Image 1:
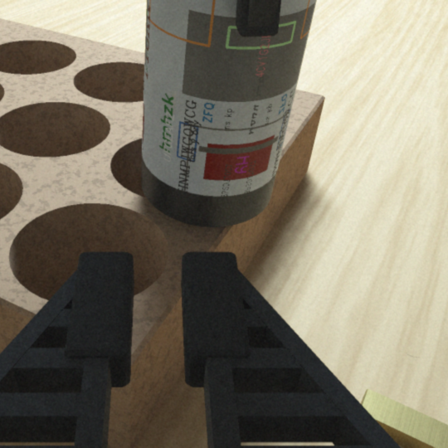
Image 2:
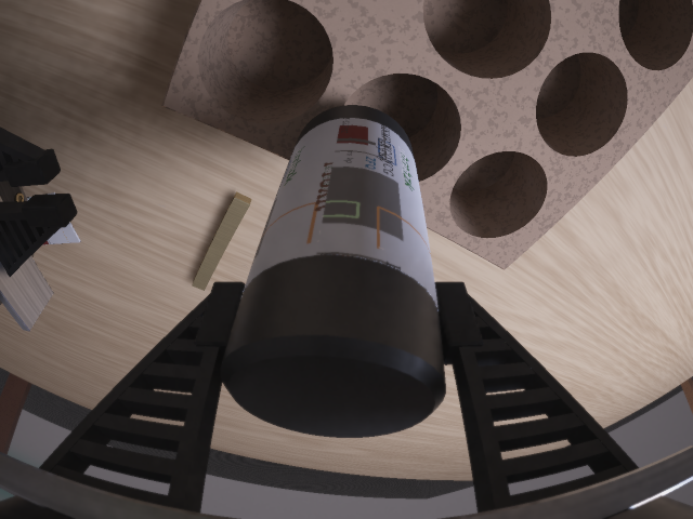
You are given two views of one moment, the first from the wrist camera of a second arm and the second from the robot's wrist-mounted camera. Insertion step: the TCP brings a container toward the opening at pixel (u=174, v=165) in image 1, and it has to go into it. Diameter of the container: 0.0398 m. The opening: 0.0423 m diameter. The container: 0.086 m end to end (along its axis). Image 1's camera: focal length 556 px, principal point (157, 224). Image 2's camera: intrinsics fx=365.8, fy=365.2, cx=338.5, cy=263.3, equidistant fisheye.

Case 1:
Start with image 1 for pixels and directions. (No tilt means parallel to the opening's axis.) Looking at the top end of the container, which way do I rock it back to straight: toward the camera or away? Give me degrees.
Away from the camera, 4°

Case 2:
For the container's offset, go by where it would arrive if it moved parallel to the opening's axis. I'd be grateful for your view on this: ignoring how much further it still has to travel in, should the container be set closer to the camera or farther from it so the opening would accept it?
farther

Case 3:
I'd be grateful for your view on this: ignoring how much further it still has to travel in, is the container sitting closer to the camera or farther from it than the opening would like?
closer

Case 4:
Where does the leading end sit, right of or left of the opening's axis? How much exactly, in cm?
Right, 1.05 cm
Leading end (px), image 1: (205, 188)
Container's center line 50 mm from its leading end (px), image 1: (226, 29)
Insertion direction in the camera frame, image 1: [-0.04, 0.79, 0.61]
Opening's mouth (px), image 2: (400, 133)
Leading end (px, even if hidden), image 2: (353, 157)
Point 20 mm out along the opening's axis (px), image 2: (409, 162)
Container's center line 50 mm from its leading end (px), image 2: (344, 260)
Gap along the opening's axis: 0.15 cm
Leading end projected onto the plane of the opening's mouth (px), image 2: (353, 155)
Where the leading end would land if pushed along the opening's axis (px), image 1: (205, 192)
